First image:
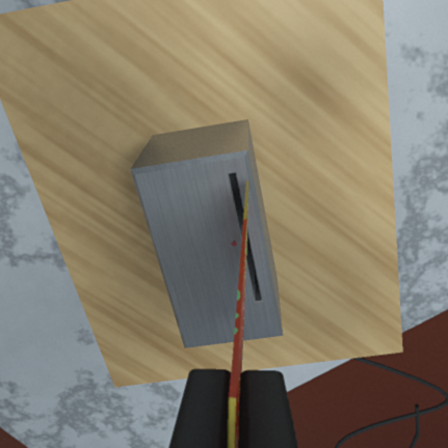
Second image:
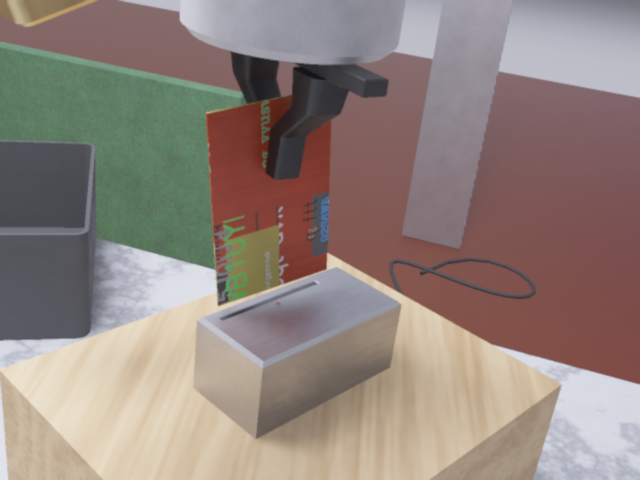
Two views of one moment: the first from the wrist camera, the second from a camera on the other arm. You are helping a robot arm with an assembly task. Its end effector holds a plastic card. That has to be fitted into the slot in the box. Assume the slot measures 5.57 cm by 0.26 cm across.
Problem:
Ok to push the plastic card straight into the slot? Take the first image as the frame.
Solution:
Not yet. Swing the plastic card's rear end 7° away from the viewer, pivoting on its tip. Twist it 12° anticlockwise, as seen from its rear end. Move the plastic card 1 mm toward the viewer. Then push it straight in.
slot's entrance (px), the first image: (246, 241)
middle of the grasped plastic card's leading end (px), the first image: (245, 253)
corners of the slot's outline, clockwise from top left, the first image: (228, 174), (235, 173), (261, 300), (255, 301)
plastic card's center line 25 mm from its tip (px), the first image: (242, 296)
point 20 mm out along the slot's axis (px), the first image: (245, 278)
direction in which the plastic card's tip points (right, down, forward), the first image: [0.03, -0.22, 0.97]
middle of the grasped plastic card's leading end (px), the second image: (274, 287)
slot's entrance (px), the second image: (271, 299)
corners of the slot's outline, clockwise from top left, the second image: (218, 317), (314, 280), (318, 283), (222, 320)
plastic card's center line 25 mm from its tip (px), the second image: (273, 237)
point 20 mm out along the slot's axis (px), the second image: (275, 258)
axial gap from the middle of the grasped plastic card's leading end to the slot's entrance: 6 mm
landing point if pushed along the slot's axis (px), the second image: (272, 299)
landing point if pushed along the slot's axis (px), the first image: (245, 243)
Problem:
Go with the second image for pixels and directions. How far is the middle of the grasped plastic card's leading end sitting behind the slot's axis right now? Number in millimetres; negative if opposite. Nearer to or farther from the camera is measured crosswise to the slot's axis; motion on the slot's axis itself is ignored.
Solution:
0
